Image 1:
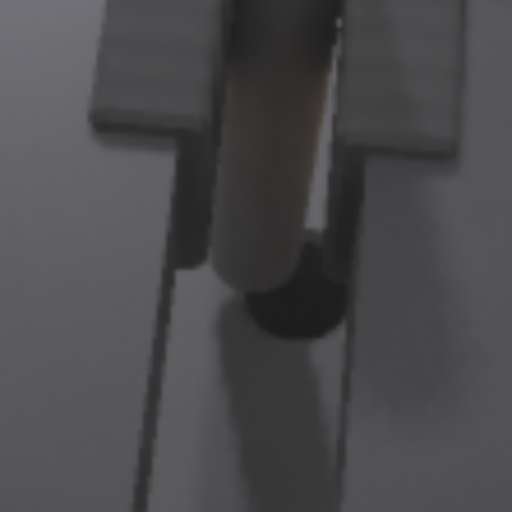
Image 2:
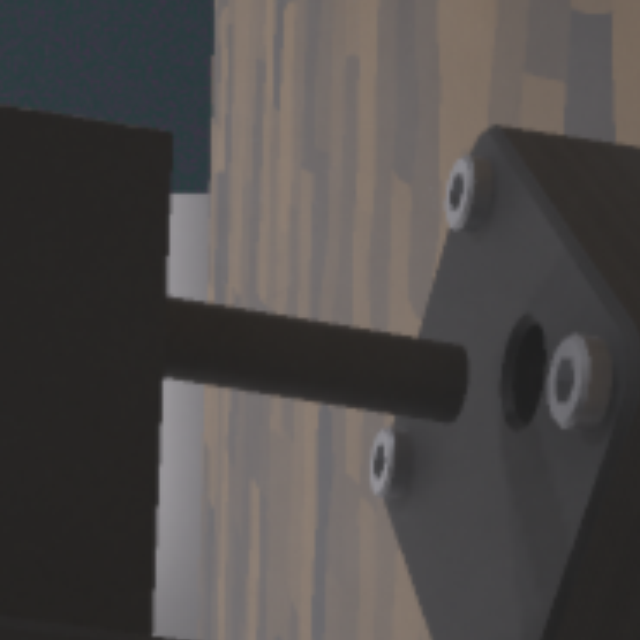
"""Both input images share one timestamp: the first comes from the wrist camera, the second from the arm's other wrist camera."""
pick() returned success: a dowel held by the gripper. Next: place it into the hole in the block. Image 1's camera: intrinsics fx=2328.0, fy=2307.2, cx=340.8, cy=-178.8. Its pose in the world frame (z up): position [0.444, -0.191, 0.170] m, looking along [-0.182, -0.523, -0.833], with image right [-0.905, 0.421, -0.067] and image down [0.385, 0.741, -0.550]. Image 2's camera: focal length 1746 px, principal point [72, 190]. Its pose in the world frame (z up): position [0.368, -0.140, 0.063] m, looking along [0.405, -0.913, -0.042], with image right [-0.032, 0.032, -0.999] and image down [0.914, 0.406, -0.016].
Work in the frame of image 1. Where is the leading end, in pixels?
[254, 251]
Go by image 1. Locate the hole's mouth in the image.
[298, 286]
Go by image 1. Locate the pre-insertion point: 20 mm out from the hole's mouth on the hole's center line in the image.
[314, 140]
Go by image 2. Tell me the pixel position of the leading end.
[453, 383]
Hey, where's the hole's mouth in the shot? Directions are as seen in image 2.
[522, 372]
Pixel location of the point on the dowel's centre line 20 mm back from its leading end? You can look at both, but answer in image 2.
[191, 341]
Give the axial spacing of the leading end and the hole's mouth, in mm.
4 mm
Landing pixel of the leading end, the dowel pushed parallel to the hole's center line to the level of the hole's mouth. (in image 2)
[506, 391]
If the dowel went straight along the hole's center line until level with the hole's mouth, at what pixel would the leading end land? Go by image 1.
[252, 278]
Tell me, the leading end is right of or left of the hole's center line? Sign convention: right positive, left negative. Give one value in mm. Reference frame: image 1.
-3
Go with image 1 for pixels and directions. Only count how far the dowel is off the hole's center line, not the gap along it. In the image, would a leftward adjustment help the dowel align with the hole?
No
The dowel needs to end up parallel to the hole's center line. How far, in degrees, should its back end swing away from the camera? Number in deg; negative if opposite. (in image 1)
0
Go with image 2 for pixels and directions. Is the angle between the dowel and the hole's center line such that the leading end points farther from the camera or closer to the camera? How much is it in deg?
Farther, 1 degree
